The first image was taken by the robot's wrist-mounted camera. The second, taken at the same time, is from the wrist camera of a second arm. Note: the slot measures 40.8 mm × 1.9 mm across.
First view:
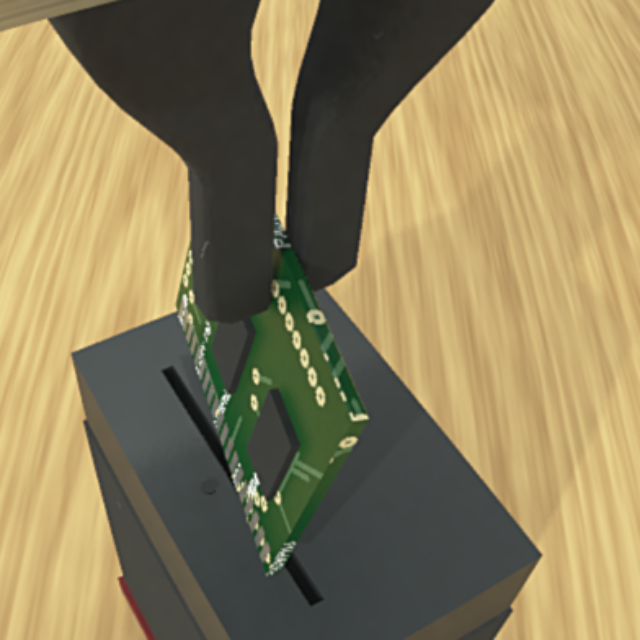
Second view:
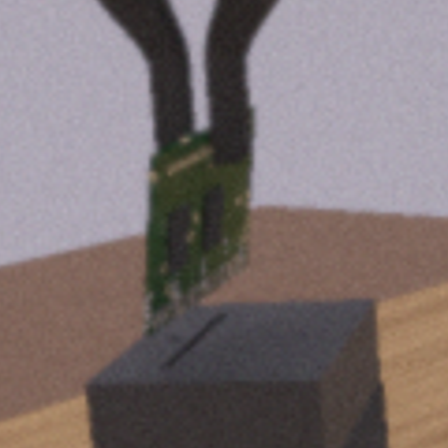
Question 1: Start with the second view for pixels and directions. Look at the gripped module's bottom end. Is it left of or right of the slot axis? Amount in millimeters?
right, 1 mm

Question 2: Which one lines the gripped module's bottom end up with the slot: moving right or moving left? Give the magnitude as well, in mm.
left, 1 mm

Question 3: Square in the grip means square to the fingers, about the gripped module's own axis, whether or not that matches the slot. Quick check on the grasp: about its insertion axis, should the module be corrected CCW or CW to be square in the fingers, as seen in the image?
CCW

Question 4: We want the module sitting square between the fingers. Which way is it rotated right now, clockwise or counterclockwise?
Right now it's rotated clockwise, by 11°.

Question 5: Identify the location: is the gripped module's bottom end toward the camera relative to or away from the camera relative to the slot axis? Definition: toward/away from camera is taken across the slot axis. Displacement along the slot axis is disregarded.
away

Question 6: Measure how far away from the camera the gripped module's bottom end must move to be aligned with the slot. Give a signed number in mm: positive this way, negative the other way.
-3

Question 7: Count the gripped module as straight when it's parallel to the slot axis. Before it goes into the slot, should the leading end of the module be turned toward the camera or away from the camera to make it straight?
toward

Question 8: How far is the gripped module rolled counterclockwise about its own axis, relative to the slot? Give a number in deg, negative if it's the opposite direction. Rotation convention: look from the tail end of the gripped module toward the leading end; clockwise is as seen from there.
-11

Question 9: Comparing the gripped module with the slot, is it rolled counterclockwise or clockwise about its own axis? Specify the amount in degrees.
clockwise, 11 degrees

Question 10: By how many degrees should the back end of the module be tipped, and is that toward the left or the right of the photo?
7°, toward the left.

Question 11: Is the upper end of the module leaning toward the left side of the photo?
No
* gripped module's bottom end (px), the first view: [221, 428]
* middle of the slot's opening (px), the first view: [235, 475]
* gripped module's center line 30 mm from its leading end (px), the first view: [279, 260]
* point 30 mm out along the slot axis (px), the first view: [233, 316]
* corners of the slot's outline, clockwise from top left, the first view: [160, 370], [173, 365], [324, 599], [310, 606]
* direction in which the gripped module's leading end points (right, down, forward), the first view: [-0.22, 0.60, 0.77]
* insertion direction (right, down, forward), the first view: [-0.02, 0.63, 0.77]
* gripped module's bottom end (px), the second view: [197, 300]
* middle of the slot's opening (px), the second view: [196, 339]
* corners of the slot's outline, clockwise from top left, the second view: [159, 368], [218, 313], [228, 313], [170, 368]
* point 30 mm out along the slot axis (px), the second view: [181, 174]
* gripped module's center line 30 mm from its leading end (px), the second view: [205, 140]
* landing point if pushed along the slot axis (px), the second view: [201, 334]
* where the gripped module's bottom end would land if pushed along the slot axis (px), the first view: [222, 456]

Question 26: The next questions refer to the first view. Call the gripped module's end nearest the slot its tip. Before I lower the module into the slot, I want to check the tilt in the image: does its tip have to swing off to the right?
Yes
